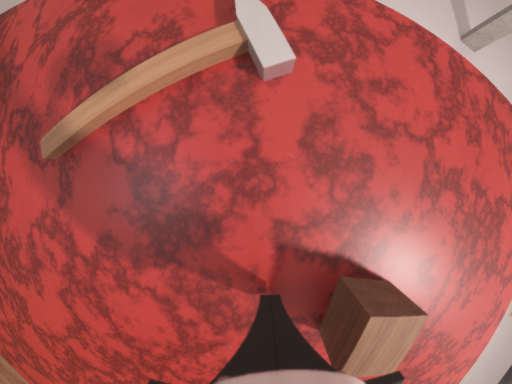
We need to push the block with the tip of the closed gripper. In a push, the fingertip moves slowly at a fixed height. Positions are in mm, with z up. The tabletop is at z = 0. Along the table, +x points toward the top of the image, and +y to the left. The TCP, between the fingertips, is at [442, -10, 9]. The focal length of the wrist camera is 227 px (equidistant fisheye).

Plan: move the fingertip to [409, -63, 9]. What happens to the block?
It slides, and turns counterclockwise by about 30° (seen from above).
